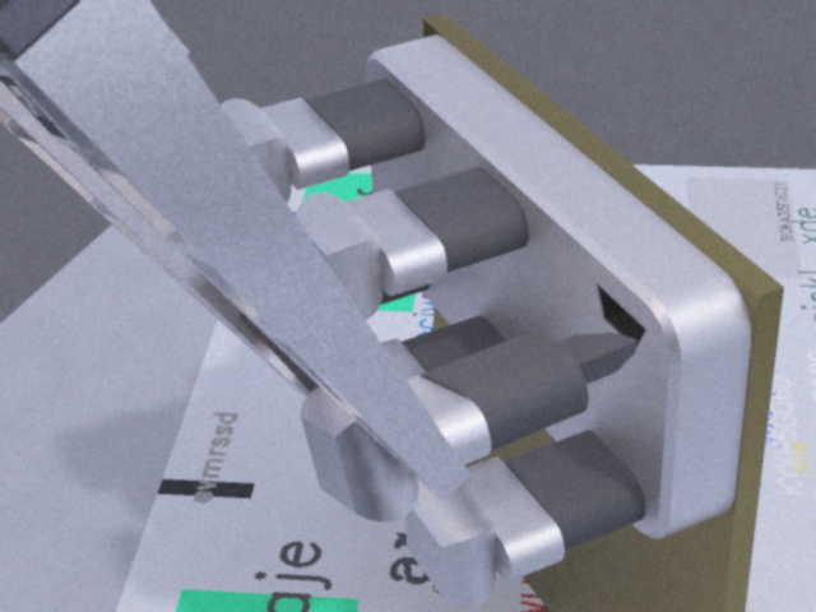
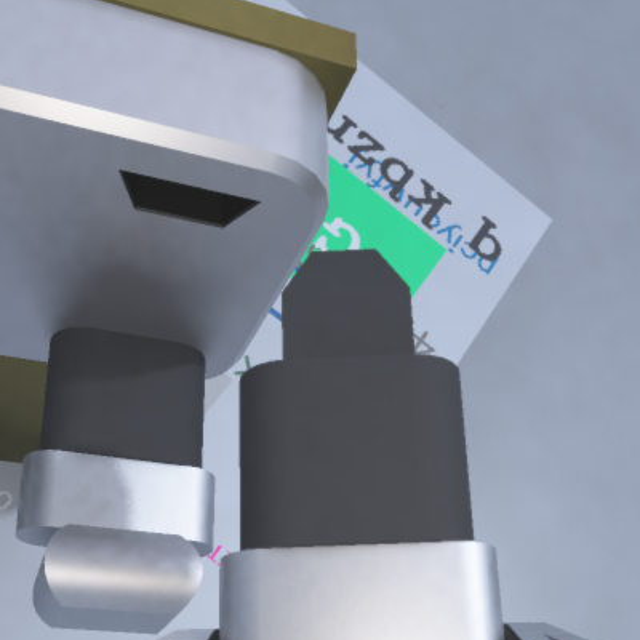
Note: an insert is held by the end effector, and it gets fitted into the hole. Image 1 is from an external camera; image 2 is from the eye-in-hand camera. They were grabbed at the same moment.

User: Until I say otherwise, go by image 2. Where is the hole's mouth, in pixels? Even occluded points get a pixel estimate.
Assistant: (185, 202)
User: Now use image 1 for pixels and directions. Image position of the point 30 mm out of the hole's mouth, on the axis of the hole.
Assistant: (497, 362)
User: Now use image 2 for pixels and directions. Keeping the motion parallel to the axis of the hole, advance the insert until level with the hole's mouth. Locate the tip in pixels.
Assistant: (341, 185)
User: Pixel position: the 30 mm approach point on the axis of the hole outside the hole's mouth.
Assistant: (176, 400)
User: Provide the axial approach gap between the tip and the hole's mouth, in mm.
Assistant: 11
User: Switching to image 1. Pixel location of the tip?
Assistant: (627, 342)
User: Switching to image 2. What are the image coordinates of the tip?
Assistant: (343, 255)
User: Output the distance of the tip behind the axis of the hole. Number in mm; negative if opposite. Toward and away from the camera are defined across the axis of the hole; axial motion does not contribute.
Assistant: -5
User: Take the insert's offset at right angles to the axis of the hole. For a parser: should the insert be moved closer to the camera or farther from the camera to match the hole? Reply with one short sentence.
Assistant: It should be moved farther from the camera.
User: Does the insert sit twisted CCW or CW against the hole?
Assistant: It sits twisted 22° CCW.
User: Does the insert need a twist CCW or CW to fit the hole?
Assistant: It needs a 22° twist CW.
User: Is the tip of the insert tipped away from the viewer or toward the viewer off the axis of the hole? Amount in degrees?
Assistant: 2° toward
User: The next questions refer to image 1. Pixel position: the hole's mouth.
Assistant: (620, 319)
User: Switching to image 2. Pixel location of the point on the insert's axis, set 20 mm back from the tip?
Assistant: (350, 396)
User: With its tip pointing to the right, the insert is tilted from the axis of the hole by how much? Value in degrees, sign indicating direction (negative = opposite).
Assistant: -1
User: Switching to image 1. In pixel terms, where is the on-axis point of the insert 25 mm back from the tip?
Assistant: (519, 386)
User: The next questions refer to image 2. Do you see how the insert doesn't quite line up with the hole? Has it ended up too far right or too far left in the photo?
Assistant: It's ended up too far right.
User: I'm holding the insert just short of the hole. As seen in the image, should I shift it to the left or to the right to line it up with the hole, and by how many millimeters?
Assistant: To the left, 21 mm
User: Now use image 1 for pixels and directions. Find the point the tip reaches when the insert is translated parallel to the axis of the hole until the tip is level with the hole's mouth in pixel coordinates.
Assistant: (673, 326)
